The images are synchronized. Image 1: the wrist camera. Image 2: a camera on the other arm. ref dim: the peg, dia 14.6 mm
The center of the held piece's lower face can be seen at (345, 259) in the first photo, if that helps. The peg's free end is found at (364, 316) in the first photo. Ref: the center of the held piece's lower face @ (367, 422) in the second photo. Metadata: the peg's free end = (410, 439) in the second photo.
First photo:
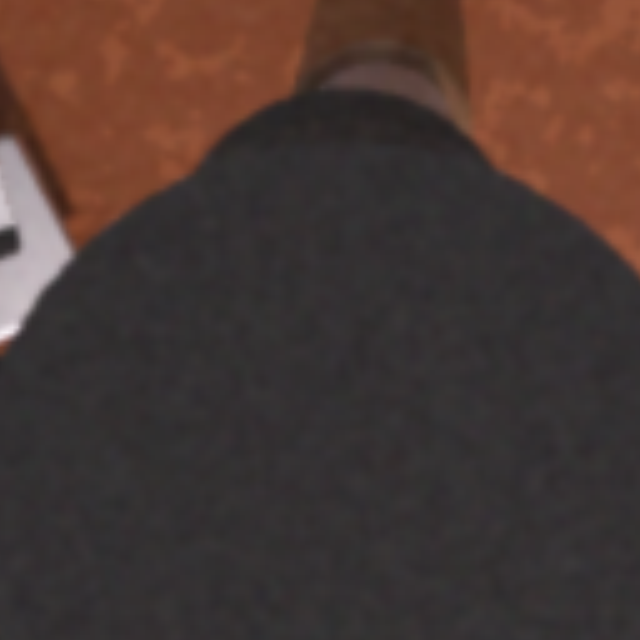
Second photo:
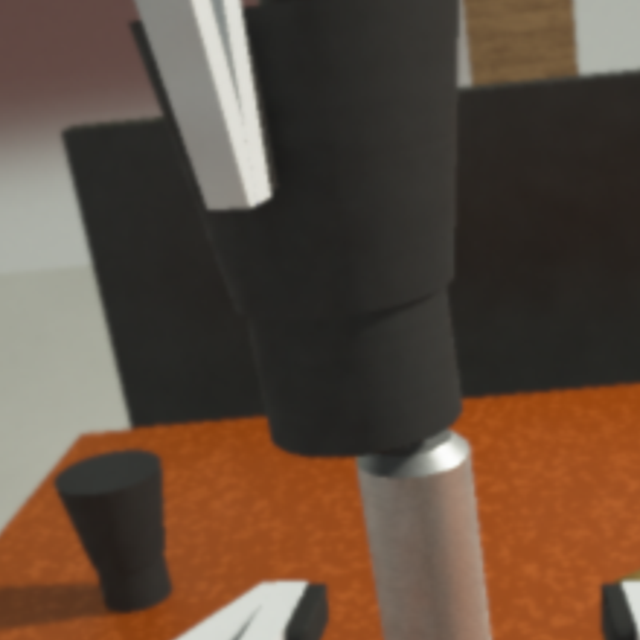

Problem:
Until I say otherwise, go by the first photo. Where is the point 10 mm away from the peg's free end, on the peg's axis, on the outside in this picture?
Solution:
(360, 361)
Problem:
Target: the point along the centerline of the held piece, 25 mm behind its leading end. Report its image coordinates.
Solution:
(346, 363)
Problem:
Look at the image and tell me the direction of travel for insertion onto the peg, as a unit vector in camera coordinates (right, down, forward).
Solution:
[0.00, -0.20, 0.98]
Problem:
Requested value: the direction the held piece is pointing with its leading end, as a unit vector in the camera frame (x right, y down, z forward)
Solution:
[-0.03, -0.17, 0.98]
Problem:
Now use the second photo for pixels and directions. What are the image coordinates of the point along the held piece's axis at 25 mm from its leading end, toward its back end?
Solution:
(334, 226)
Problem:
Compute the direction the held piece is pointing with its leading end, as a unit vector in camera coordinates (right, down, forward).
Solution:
[0.12, 0.93, 0.36]
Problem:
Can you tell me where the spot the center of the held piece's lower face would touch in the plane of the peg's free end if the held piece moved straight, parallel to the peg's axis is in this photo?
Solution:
(370, 442)
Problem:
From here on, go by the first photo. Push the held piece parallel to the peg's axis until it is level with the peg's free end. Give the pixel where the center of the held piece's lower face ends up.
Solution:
(347, 248)
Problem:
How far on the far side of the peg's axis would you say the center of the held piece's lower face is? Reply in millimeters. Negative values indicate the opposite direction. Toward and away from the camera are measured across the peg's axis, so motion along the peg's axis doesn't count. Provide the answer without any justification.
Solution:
-4.9
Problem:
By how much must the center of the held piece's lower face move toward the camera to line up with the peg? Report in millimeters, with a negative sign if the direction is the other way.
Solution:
-4.9
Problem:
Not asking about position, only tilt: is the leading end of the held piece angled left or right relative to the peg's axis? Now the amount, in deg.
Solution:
2 degrees left
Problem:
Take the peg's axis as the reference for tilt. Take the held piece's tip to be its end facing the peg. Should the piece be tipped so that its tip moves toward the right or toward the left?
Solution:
Its tip should move toward the right.
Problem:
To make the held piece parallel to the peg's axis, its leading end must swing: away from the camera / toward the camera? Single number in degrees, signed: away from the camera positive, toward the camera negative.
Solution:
-2
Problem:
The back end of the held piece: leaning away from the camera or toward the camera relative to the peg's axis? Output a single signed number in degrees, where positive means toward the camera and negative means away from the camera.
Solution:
2
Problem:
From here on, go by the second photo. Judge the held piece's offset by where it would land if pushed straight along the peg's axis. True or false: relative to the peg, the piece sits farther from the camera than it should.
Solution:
True
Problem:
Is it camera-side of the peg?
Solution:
No.
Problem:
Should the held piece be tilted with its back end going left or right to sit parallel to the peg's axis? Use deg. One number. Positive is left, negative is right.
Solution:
-1
